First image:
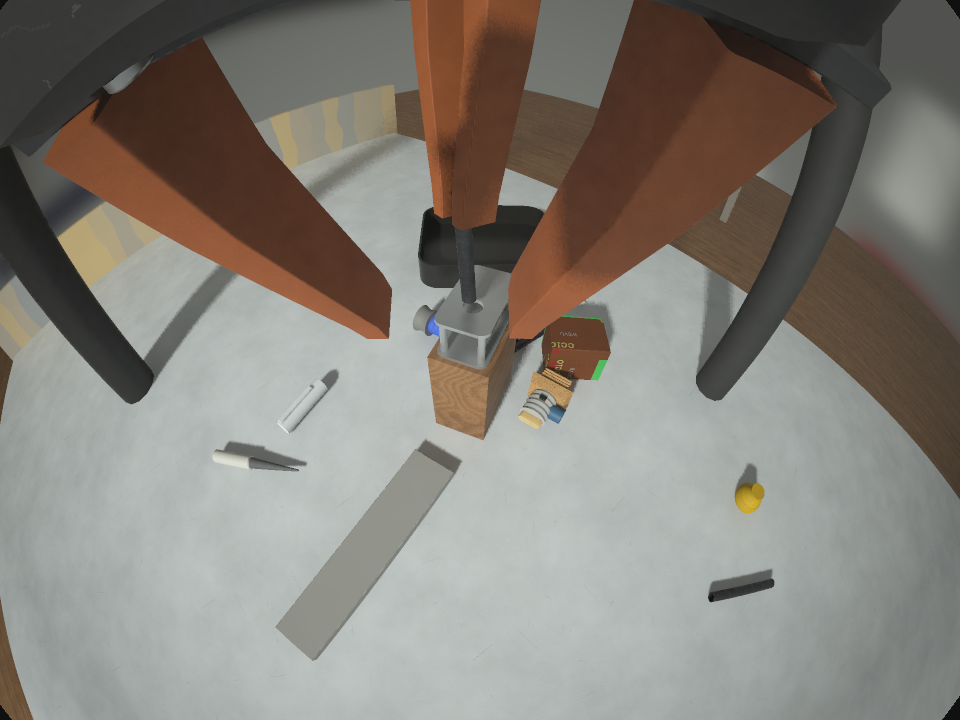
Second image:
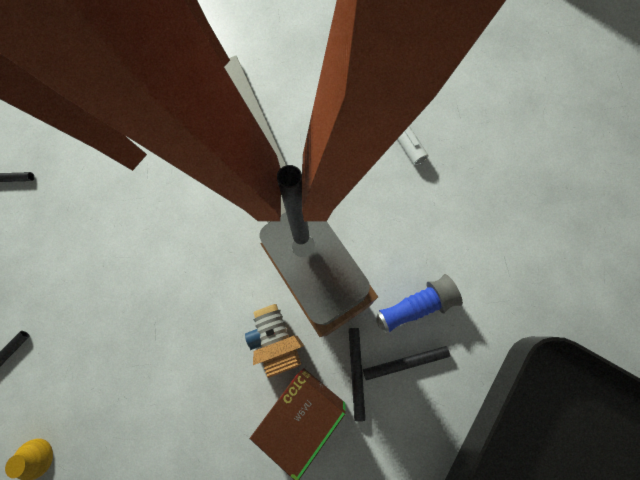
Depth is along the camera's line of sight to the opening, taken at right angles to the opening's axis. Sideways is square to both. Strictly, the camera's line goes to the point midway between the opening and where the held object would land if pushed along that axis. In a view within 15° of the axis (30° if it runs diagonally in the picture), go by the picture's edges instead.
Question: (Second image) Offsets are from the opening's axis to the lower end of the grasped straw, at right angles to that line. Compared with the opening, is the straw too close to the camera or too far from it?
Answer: Too far

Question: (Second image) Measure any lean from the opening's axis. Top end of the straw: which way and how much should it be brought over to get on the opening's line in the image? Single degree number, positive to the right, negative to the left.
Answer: -4°
